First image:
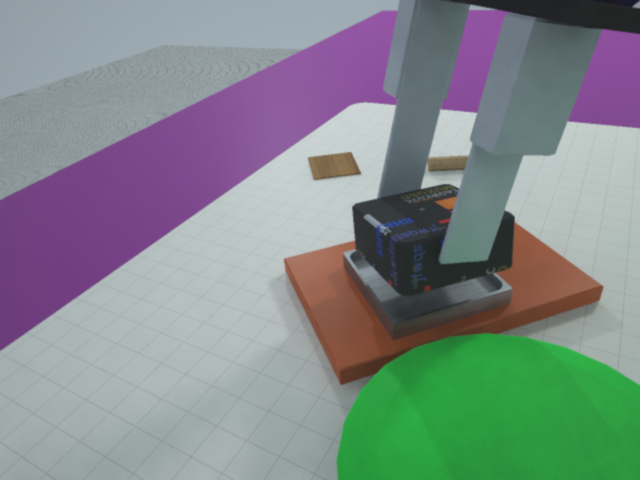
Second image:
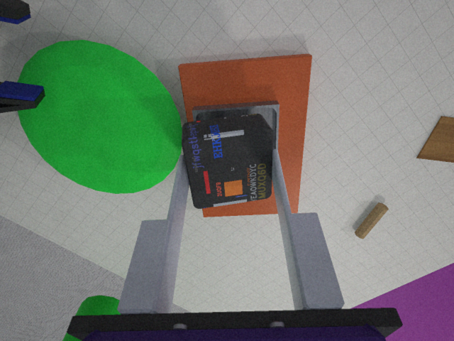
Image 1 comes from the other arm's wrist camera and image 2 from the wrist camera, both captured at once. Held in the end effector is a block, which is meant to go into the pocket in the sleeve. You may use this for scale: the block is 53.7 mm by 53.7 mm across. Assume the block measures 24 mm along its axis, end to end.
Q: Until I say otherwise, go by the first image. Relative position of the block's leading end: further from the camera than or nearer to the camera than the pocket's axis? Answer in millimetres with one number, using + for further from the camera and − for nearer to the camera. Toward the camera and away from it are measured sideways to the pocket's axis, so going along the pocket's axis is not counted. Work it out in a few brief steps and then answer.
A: The first image: leading end at (428, 258), pocket at (421, 269)
The second image: leading end at (225, 153), pocket at (237, 146)
Let g be the gap along the axis, d the offset away from the first image's camera, and s the offset to the right in the first image
s ≈ 2.9 mm
In the first image it looks 5.3 mm out along the axis: 0.8 g + 0.6 d = 5.3
In the second image it looks -8.6 mm across the axis (right is positive): 0.87 d - 0.49 s = -8.6
Solving: g = 12.8 mm, d = -8.3 mm
So: -8.3

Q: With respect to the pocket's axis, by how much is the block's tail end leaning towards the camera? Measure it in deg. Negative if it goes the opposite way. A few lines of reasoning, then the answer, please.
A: If it were straight, the block would be seen about 55° from end-on
It's seen about 63° from end-on
Its tail end leans 63 - 55 = 8° further from the camera, so its leading end points nearer to the camera
So: -8

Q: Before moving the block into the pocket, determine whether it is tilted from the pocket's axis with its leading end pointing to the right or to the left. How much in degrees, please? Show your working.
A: Leading end at (428, 258)
20 mm back along its center line: (427, 218)
If it were straight, that would be at (430, 220)
The difference has a component of 2.9 px to the left
At about 2.32 px/mm, that's 2.9 / 2.32 = 1.2 mm
Its tail end leans asin(1.2 / 20) = 3° that way, so its leading end points to the right
So: 3° right

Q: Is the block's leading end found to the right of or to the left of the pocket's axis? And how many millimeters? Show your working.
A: Leading end at (428, 258), pocket at (421, 269)
Gap along the axis ≈ 12.7 mm
Pushed straight in, it lands at (427, 279)
Its miss has a component of 6.2 px to the right
Scale that way ≈ 2.12 px/mm
Offset = 6.2 / 2.12 = 2.9 mm
So: 2.9 mm right

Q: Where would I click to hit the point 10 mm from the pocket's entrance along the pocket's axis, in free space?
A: (422, 252)

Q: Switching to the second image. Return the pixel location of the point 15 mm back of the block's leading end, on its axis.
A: (228, 164)

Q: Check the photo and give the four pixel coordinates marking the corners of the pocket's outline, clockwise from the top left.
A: (194, 112), (277, 106), (275, 176), (204, 180)

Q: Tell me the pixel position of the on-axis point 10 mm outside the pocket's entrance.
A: (237, 153)

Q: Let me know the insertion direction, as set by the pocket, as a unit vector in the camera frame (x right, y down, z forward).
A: [0.02, -0.53, 0.85]

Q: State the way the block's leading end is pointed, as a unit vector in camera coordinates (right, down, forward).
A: [-0.14, -0.53, 0.83]

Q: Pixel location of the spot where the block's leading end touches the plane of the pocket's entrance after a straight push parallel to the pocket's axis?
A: (226, 145)

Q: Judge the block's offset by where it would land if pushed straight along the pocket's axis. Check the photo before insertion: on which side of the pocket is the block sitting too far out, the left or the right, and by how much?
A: The left, 8.7 mm

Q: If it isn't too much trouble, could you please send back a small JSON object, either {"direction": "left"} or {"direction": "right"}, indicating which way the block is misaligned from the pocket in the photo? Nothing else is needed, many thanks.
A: {"direction": "left"}
